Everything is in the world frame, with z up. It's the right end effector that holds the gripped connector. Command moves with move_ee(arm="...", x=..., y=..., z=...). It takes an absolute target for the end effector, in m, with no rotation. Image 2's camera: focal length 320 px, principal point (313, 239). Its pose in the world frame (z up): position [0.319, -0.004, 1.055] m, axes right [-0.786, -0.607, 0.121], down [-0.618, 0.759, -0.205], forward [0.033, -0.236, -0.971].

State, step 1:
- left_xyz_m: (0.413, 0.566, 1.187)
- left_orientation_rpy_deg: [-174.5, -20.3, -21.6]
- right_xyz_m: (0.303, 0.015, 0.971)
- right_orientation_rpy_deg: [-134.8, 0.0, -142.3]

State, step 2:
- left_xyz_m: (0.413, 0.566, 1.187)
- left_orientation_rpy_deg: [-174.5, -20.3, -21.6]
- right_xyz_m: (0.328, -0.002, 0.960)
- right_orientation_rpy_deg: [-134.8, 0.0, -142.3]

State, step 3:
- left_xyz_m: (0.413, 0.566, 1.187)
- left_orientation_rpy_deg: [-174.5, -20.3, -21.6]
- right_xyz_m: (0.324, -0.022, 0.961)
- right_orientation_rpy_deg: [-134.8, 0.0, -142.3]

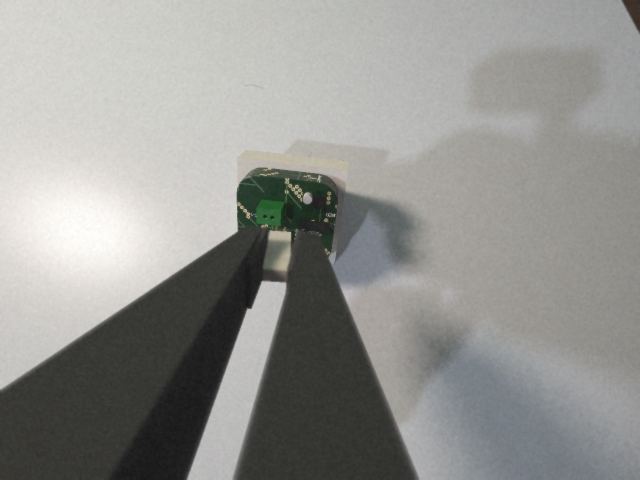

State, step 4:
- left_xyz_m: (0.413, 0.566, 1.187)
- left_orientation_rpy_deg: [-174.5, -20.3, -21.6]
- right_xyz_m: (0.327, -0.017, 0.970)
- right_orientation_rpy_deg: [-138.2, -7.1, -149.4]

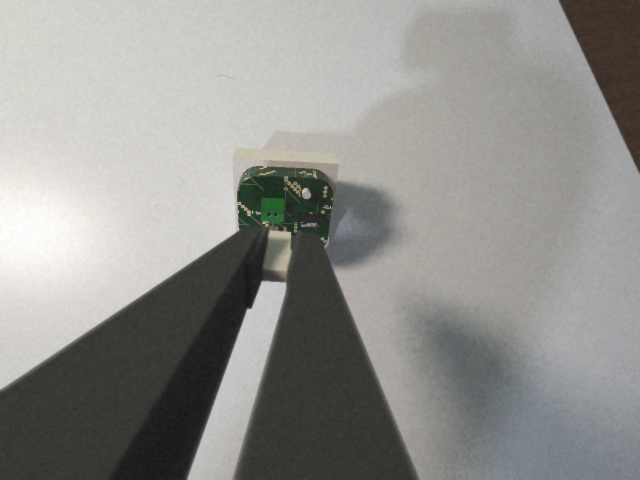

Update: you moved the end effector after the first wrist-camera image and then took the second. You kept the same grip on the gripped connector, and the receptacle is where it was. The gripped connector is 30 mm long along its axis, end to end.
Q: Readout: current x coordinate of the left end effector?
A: 0.413 m

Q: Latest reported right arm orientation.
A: [-138.2, -7.1, -149.4]
